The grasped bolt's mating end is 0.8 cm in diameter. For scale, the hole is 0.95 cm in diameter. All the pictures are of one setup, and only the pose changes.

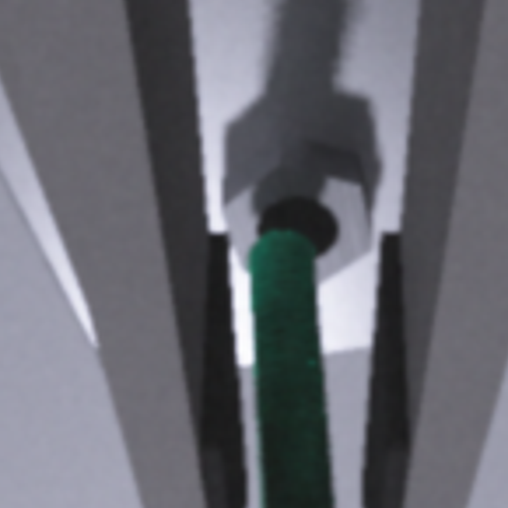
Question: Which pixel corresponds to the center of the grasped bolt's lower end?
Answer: (281, 254)

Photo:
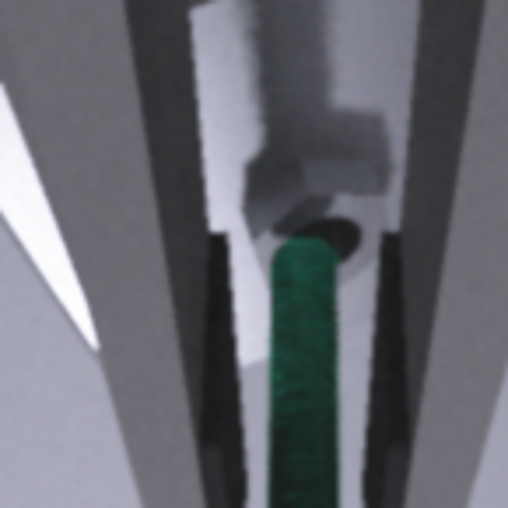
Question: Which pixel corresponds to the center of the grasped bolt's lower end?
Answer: (304, 261)

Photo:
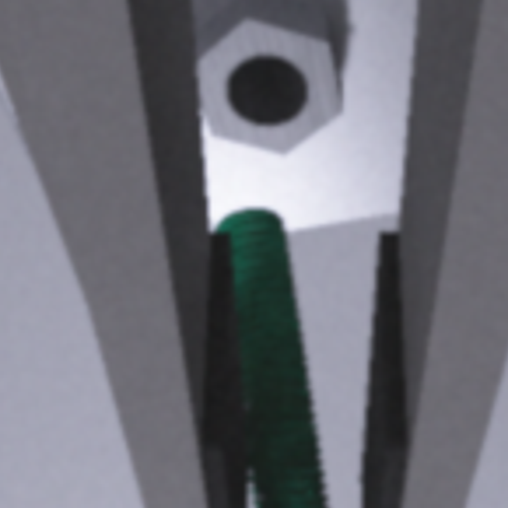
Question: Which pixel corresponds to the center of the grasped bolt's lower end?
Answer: (249, 225)
